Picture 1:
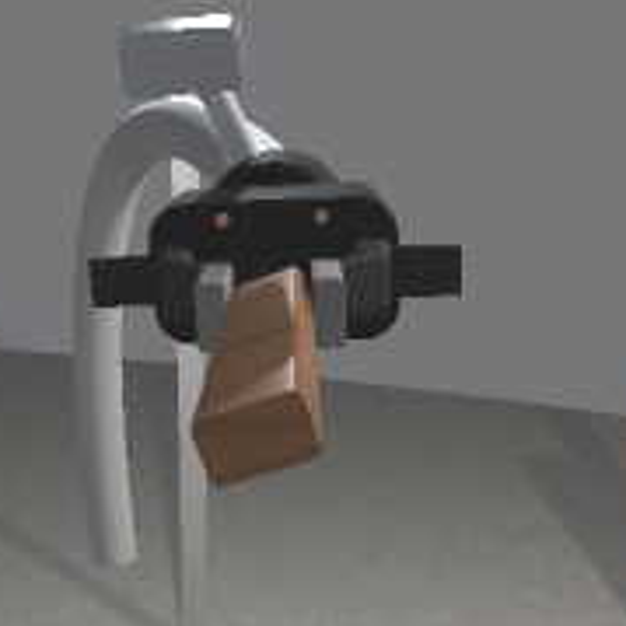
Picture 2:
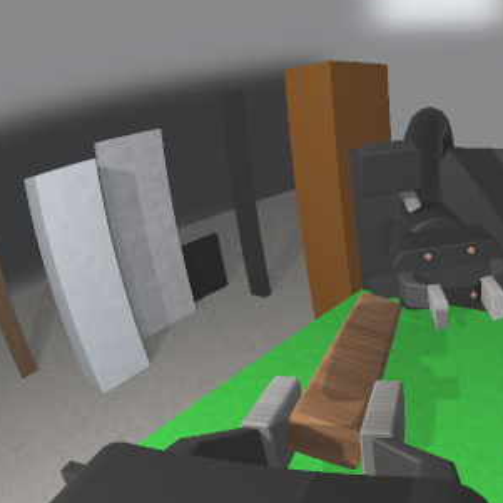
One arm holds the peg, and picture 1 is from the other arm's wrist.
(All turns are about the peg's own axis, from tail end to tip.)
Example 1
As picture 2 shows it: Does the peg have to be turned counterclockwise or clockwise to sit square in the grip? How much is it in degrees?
Counterclockwise, 17°
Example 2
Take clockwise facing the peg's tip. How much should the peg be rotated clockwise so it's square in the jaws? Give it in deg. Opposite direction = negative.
17
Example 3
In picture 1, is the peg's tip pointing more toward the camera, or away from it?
Toward
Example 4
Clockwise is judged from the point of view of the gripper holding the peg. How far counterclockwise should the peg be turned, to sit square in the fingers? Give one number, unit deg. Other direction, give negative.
17
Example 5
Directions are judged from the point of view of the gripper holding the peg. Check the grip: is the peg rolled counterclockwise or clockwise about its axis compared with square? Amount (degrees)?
Clockwise, 17°
